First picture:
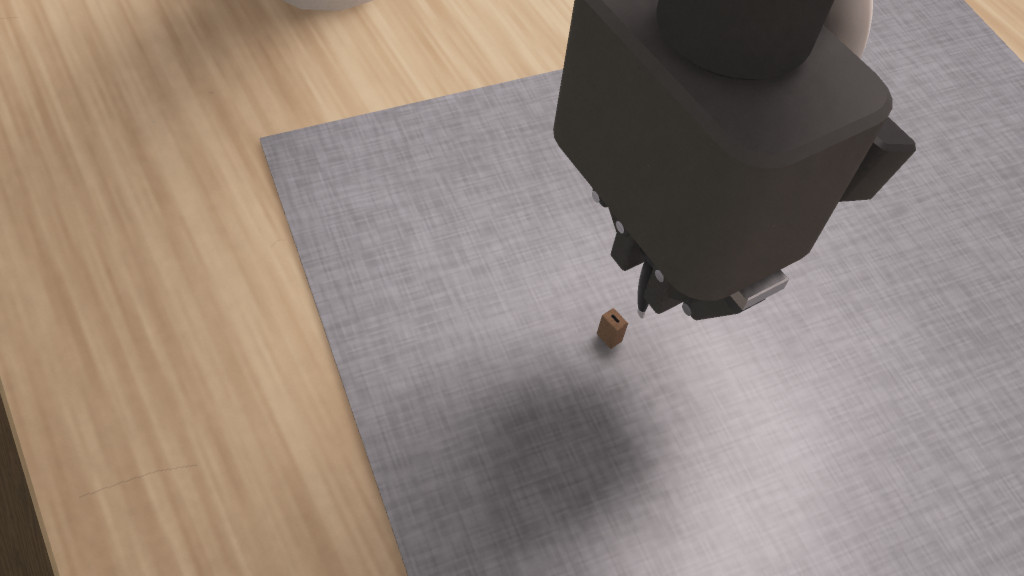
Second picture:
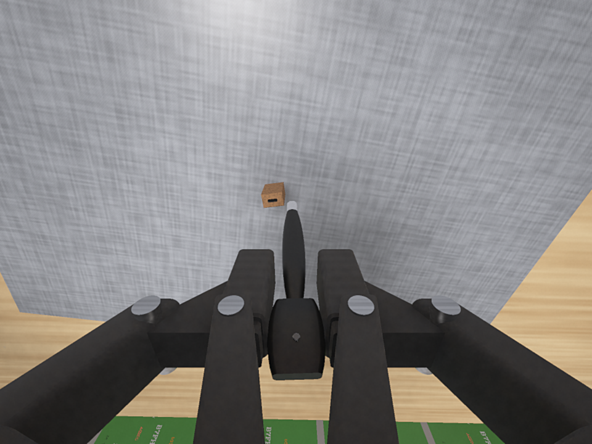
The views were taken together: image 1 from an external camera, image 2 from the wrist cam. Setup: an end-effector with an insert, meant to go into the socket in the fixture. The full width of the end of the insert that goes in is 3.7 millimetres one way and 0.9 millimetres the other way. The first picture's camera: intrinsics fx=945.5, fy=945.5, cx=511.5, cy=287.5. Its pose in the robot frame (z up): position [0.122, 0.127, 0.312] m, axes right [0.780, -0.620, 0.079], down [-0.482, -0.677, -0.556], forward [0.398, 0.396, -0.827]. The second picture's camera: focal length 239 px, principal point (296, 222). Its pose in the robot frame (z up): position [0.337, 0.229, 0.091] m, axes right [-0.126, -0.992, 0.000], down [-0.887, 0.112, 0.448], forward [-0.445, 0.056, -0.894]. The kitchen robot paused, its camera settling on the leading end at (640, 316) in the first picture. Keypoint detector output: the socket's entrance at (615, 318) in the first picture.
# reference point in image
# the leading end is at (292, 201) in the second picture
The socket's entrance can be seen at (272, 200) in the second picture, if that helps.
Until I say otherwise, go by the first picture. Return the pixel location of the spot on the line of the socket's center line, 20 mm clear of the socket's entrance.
(624, 291)
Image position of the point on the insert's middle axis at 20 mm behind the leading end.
(644, 292)
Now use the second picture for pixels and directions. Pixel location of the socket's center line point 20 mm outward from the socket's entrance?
(267, 221)
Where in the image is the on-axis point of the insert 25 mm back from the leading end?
(293, 244)
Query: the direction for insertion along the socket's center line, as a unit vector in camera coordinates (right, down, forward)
[0.00, -0.45, 0.89]
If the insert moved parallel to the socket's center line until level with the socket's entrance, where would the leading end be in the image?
(292, 192)
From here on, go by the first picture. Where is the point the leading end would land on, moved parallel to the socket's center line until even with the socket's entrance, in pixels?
(635, 330)
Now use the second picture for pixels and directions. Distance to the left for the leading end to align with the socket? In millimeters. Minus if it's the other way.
7.9
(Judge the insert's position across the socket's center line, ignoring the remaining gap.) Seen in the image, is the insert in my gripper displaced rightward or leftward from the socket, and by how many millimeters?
Rightward, 7.9 mm
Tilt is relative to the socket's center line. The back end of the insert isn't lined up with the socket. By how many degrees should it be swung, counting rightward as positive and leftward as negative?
-3.1°
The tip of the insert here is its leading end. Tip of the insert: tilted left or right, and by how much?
Left by 3.1°
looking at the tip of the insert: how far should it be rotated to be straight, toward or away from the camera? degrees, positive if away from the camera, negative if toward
+8.7°
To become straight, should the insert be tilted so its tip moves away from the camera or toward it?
It should be tilted so its tip moves away from the camera.
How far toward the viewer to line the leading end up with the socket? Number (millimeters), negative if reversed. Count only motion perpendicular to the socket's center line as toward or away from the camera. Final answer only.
-5.1
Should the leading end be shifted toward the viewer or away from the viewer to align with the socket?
away
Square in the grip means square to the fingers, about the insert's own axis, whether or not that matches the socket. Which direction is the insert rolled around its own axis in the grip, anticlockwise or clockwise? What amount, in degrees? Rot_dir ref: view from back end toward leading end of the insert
Unclear from this view: somewhere between 18.0 degrees clockwise and 10.0 degrees anticlockwise. A closer look or another angle would help.
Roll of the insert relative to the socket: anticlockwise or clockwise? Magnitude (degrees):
Unclear from this view: somewhere between 20.0 degrees clockwise and 8.0 degrees anticlockwise. I'd look again from closer, or from another side.
